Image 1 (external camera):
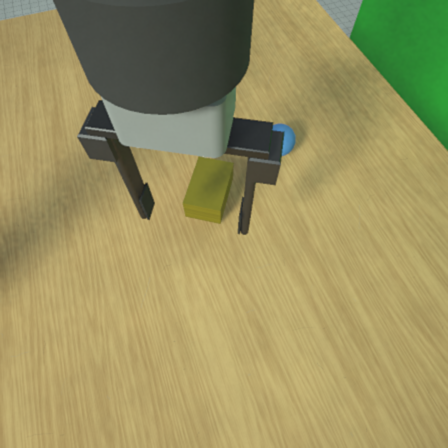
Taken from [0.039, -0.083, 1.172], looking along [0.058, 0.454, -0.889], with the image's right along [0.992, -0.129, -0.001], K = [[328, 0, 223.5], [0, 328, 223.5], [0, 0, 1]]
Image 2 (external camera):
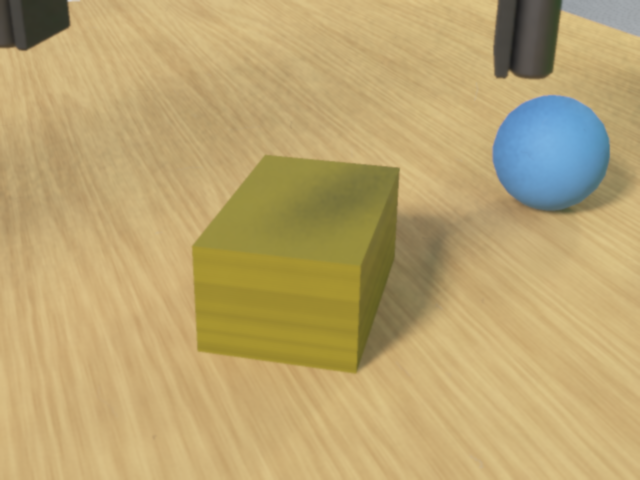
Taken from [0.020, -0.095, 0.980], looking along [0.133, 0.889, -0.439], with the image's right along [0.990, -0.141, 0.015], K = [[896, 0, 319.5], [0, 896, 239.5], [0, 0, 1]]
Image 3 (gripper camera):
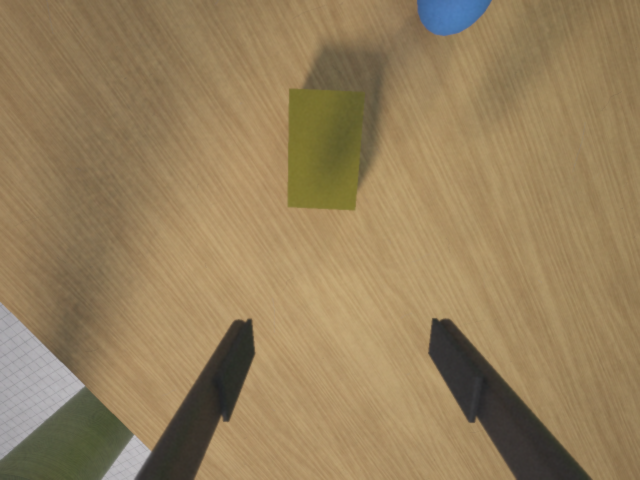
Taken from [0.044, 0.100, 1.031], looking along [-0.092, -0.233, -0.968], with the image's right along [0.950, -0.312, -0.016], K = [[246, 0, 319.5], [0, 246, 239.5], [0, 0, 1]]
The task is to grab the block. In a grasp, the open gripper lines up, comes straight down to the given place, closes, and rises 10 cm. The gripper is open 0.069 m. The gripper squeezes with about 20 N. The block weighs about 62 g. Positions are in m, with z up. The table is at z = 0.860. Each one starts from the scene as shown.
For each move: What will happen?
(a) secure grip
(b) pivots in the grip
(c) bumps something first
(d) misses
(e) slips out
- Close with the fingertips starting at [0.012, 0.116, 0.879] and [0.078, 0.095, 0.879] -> a
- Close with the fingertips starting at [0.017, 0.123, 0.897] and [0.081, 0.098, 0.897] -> d
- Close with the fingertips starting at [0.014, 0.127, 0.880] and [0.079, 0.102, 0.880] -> a
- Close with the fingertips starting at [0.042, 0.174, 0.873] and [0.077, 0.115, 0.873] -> e
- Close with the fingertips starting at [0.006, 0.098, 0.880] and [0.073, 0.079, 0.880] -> a
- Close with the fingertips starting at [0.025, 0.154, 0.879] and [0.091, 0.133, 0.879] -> a
